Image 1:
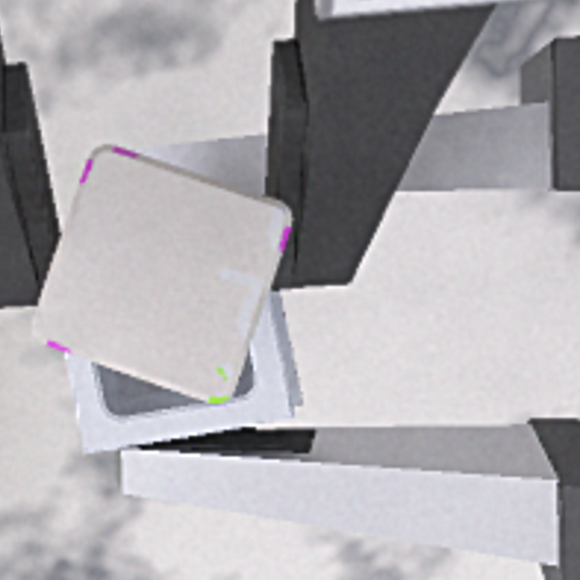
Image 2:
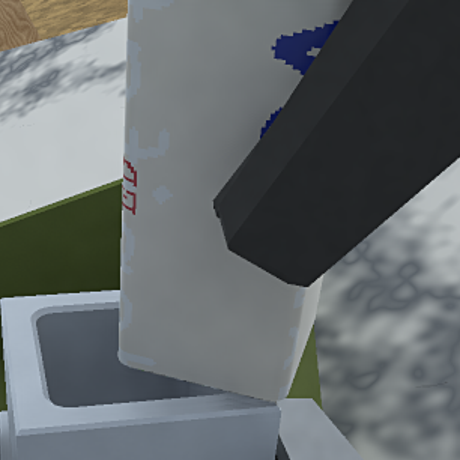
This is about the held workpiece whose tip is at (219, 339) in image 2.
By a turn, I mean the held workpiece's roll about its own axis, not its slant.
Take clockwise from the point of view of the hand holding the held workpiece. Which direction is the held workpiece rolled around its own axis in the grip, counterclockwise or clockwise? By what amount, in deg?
23 degrees clockwise

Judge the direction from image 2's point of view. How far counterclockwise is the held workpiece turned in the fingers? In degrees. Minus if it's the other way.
-23

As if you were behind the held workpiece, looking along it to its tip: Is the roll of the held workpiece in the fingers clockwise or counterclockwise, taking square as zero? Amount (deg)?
23 degrees clockwise
